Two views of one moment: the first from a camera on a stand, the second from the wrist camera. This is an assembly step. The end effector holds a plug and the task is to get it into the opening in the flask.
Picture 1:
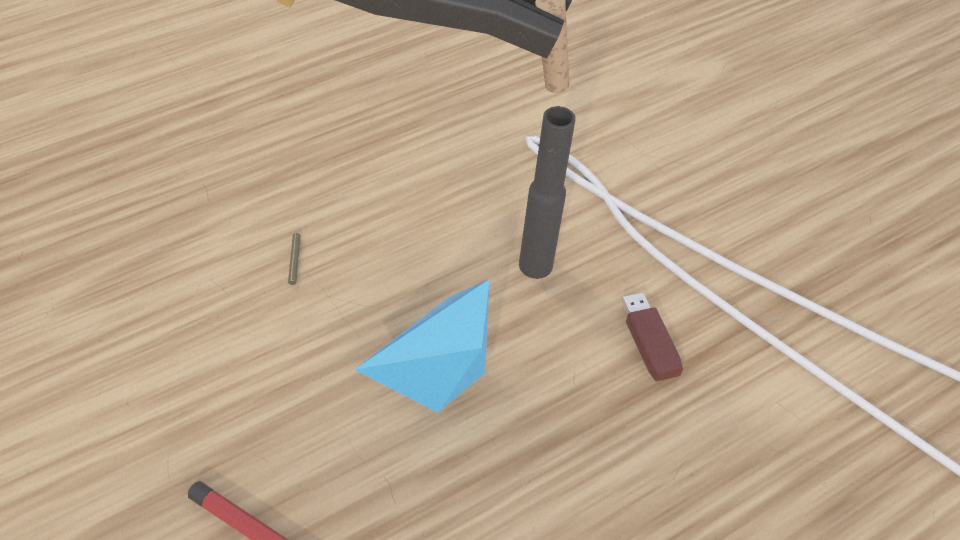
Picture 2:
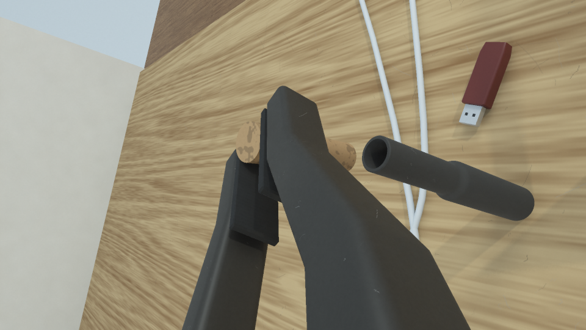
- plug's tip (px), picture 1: [557, 84]
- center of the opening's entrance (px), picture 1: [559, 116]
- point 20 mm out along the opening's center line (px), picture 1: [564, 84]
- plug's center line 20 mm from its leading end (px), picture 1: [554, 49]
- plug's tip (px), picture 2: [344, 157]
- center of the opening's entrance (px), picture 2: [375, 153]
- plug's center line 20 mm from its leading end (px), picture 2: [306, 151]
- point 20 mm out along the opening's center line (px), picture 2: [338, 140]
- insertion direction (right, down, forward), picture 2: [0.79, 0.23, 0.57]
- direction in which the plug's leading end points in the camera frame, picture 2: [0.73, 0.09, 0.68]
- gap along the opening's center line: 15 mm
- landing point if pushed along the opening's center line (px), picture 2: [372, 166]
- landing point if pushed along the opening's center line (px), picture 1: [553, 109]

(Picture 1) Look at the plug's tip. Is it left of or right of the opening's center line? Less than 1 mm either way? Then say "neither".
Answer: left

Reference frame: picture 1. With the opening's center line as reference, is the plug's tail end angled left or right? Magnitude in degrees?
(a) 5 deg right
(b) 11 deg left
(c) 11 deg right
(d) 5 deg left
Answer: b

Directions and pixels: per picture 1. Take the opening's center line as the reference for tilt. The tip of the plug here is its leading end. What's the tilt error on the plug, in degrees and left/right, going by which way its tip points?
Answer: 11° right

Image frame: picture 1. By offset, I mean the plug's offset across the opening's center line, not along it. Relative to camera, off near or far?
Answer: Far

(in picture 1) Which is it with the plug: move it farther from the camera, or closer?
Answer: Move it closer to the camera, 4 mm.

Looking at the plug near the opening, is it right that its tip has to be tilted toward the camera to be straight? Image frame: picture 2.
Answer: Yes

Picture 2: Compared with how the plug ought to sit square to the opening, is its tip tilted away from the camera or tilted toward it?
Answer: Away from the camera

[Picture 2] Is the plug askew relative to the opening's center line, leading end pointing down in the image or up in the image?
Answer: up

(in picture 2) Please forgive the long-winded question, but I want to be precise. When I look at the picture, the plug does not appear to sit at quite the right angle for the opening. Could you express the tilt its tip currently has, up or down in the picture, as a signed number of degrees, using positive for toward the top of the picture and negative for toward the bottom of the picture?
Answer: +6°
